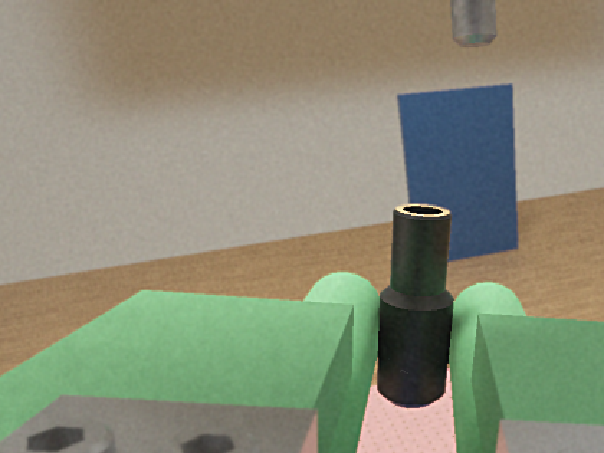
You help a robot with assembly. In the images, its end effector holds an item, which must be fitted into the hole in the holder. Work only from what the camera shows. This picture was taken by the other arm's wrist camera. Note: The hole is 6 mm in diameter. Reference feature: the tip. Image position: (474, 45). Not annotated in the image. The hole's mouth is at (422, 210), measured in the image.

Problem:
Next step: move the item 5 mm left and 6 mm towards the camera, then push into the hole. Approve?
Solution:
Not yet. That move goes the wrong way. Swing the item's back end 9 degrees right and 5 degrees towards the camera, pivoting on its tip. Move the item 5 mm left and 6 mm away from the camera. Then push it straight in.
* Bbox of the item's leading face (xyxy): [459, 42, 490, 47]
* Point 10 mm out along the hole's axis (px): (427, 140)
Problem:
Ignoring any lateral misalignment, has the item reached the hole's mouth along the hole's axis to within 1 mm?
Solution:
No
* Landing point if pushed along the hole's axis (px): (458, 222)
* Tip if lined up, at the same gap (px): (433, 43)
